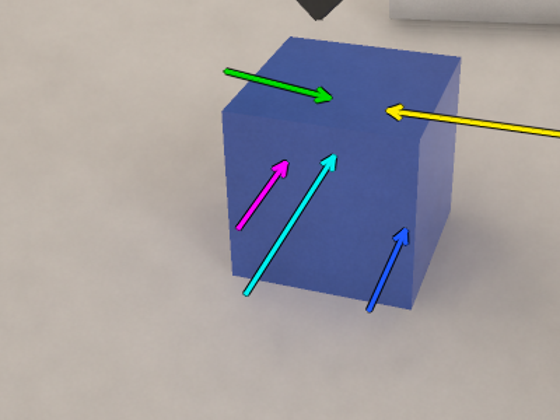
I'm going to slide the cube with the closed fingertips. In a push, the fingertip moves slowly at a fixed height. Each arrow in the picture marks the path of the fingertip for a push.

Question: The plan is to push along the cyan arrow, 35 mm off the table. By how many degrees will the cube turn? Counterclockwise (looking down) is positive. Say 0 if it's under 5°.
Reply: 0
